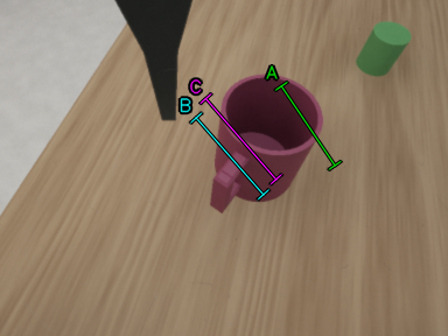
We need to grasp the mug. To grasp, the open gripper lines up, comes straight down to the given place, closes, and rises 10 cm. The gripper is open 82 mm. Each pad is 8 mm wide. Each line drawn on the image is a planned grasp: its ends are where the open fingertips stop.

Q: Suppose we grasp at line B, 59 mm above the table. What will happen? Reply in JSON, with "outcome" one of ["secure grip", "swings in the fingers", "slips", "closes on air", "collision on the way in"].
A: {"outcome": "secure grip"}
